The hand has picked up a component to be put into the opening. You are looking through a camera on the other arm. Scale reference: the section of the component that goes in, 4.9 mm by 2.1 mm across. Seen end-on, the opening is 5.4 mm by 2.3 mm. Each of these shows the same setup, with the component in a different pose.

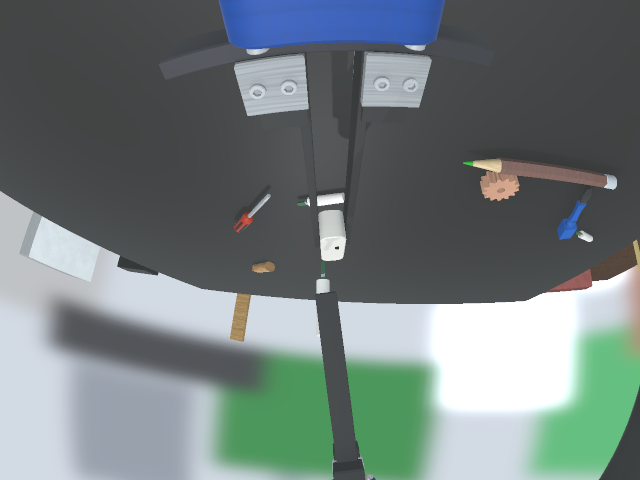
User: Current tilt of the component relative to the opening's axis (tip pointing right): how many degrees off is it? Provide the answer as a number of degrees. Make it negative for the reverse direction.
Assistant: 4
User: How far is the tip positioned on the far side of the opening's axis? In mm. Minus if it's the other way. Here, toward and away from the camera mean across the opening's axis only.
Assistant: 7
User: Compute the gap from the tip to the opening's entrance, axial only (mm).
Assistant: 6

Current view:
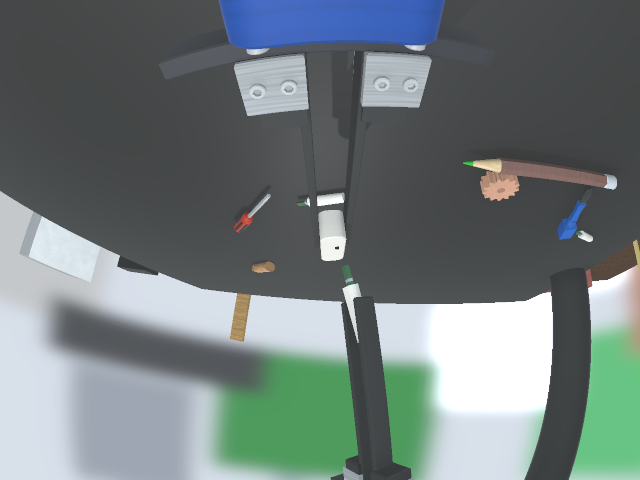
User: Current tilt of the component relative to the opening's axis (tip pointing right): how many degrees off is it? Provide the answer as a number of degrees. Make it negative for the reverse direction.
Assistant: -9
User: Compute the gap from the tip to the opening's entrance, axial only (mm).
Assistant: 11

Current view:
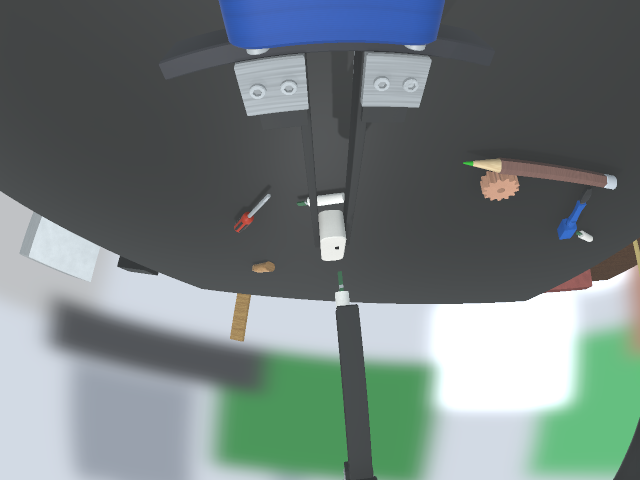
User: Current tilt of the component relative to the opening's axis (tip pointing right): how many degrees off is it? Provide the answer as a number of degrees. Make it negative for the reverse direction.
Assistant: 0
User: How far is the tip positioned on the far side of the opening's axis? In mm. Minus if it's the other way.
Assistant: 0
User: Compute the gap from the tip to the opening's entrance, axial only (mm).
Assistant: 14

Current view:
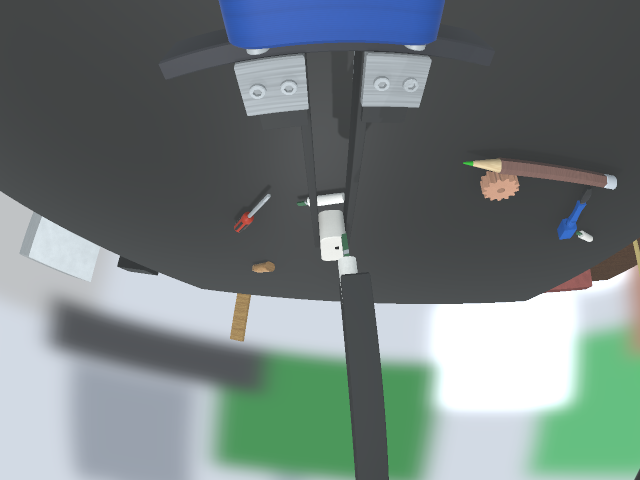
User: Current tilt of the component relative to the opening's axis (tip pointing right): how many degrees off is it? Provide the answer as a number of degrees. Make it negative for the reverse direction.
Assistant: 0
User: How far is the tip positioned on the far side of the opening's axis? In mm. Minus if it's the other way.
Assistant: -35
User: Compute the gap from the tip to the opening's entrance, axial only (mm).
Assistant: 8

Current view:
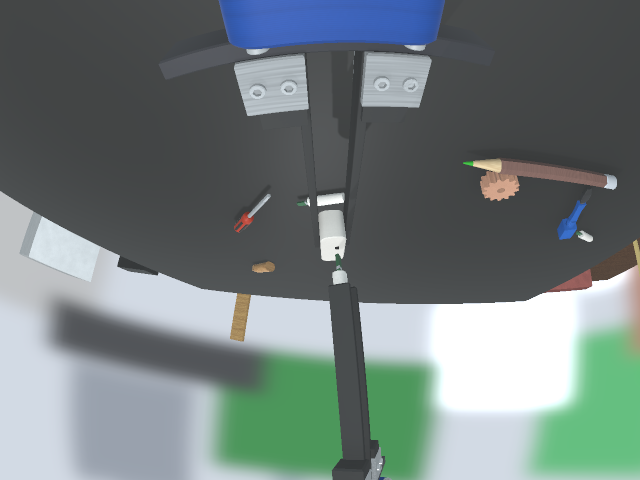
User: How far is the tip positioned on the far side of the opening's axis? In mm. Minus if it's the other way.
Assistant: 4
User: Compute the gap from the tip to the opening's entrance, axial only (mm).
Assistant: 3

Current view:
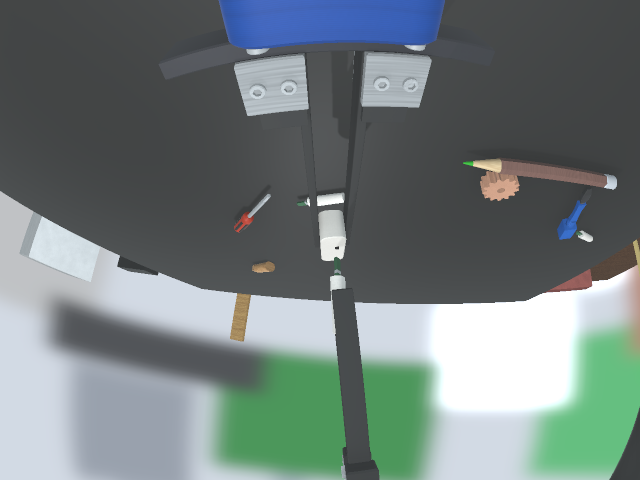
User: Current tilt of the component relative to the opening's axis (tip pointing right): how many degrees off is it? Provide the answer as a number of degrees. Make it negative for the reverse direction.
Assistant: 3
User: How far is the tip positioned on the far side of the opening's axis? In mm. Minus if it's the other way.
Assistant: 3
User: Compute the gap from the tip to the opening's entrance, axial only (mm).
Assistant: 5

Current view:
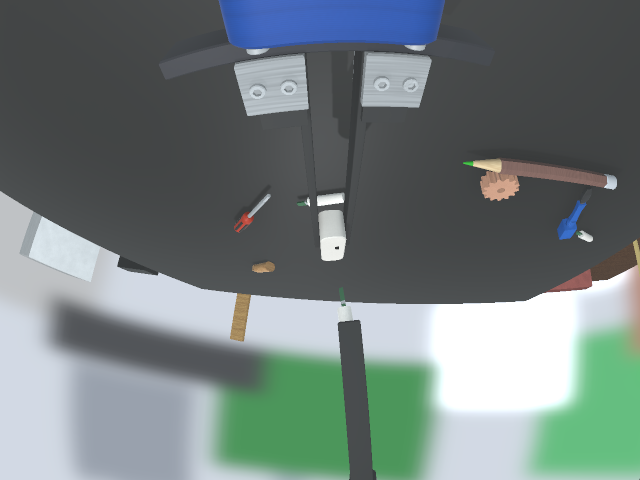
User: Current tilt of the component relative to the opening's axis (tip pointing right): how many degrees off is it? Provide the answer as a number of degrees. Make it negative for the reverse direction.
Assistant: -3
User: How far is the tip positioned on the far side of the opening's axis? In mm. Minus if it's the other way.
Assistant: 3
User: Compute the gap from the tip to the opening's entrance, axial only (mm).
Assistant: 23

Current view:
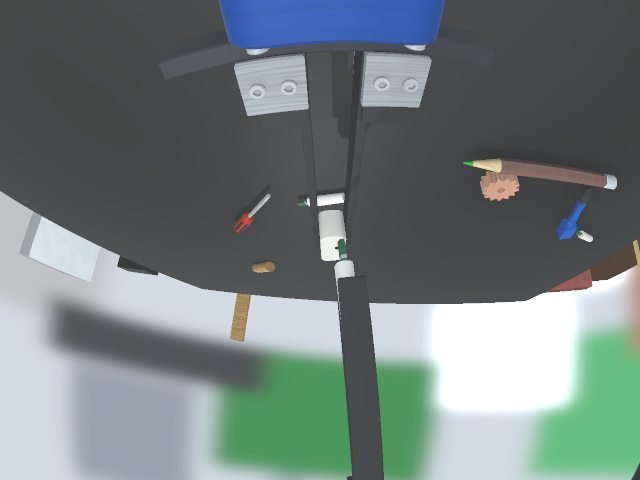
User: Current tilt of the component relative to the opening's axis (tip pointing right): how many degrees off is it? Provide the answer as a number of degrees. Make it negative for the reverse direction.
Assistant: -1
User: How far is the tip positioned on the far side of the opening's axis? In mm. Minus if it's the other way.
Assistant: -30
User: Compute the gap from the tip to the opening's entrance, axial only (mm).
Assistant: 8
